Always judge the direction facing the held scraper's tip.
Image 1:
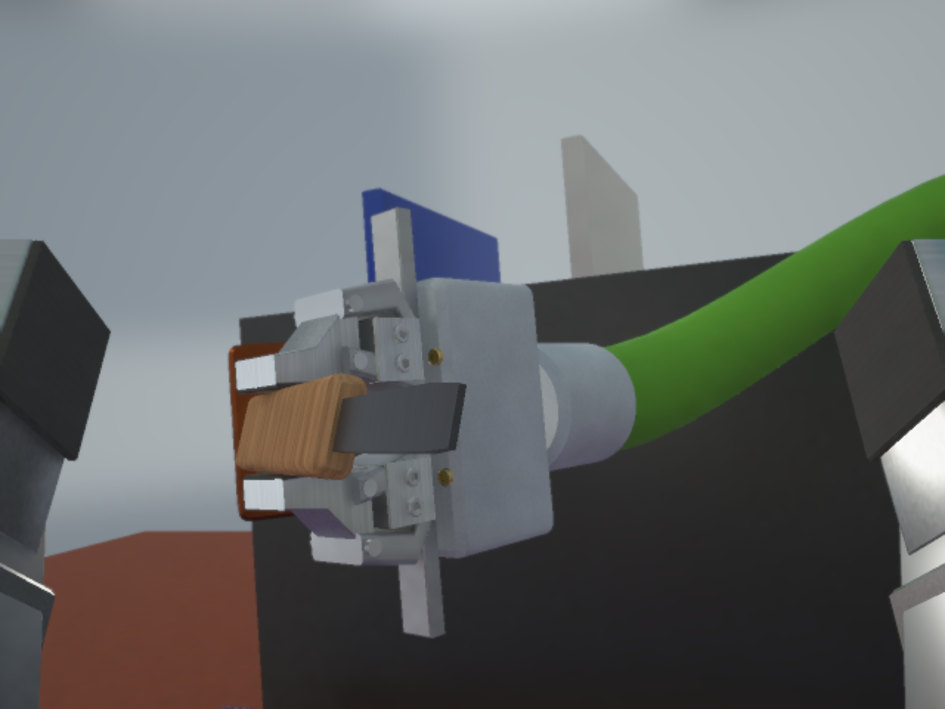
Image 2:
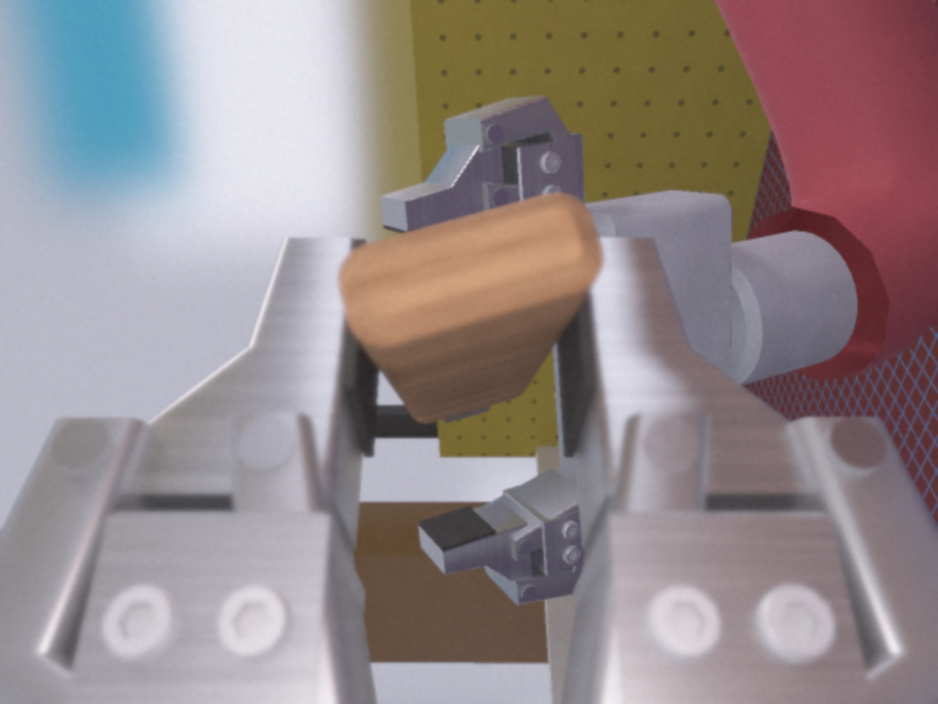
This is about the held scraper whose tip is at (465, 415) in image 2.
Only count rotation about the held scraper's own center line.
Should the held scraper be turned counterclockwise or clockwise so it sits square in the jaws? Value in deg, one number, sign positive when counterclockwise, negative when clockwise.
+16.2
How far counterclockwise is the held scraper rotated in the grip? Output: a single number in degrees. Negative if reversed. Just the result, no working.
-16.2
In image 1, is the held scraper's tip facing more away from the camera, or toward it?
toward
